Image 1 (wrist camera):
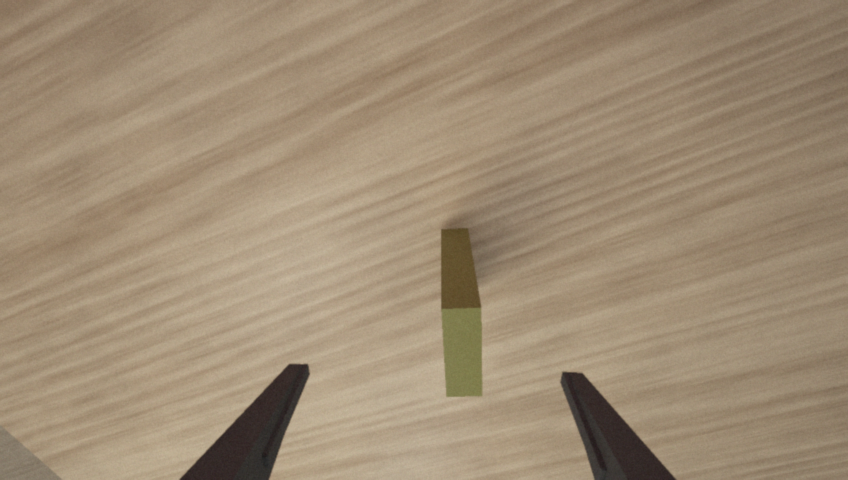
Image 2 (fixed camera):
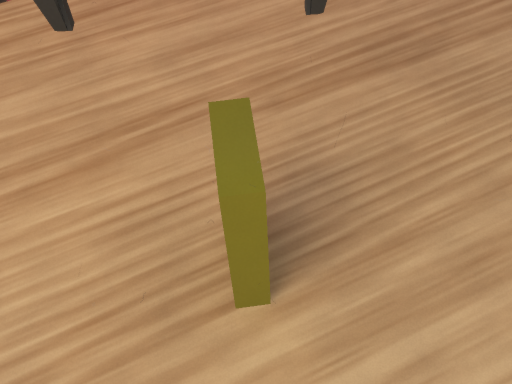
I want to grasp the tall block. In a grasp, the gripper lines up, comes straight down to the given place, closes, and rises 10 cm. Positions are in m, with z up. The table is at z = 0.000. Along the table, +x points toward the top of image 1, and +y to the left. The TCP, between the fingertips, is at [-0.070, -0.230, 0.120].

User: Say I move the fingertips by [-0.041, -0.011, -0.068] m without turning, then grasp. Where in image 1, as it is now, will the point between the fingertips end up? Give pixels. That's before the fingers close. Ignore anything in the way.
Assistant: [456, 340]

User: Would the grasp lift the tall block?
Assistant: Yes

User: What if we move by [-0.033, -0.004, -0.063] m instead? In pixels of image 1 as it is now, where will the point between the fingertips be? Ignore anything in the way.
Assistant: [444, 333]

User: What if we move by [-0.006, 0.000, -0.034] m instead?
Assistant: [435, 321]

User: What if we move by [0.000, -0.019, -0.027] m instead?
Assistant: [485, 322]

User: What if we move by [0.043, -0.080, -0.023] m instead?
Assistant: [691, 219]

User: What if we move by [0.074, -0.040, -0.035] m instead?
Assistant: [567, 111]

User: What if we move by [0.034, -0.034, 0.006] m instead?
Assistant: [566, 291]

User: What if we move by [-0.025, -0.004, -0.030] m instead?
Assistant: [443, 367]

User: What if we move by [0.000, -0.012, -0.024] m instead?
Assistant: [468, 325]
